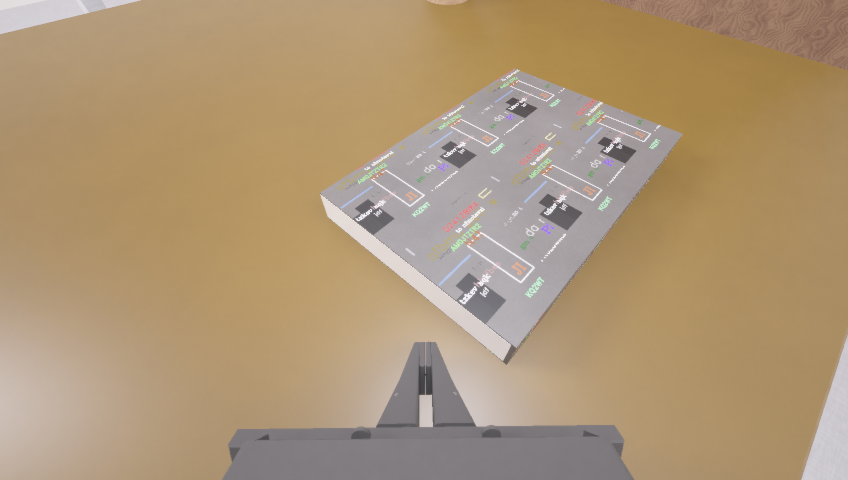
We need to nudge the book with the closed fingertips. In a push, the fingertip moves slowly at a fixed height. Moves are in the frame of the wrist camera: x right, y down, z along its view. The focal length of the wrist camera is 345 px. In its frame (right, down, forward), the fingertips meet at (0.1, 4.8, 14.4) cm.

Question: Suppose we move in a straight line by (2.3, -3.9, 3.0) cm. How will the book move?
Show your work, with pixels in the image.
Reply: The push goes from (425, 355) to (470, 259).
In the image, it goes mostly up.
The center of mass is at (511, 174). Projected to the push's height, it's at (510, 180).
The push's line passes through the center of mass.
Pushing up, through the center of mass, slides it with almost no turn.
Answer: It slides along with almost no turn.
